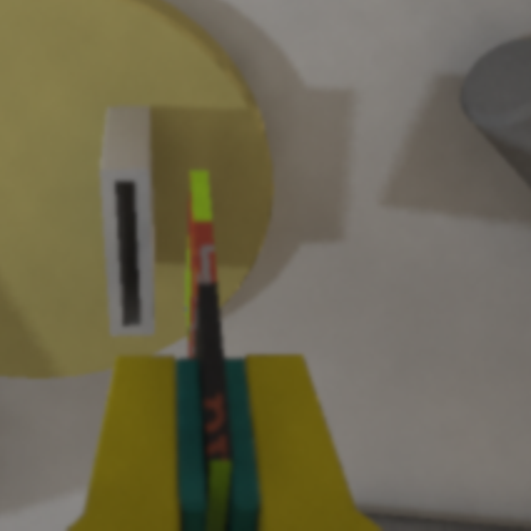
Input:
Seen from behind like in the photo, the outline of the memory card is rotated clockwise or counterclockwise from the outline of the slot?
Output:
clockwise

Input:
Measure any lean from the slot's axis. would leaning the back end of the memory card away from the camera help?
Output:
no

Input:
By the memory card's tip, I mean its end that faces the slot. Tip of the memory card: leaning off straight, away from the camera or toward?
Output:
Toward

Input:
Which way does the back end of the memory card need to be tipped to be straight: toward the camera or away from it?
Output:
The back end needs to be tipped toward the camera.

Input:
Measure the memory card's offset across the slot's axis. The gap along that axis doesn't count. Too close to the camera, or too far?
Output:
Too close.

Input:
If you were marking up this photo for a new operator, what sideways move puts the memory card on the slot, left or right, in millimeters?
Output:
Left, 8.7 mm

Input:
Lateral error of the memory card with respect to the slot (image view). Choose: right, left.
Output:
Right
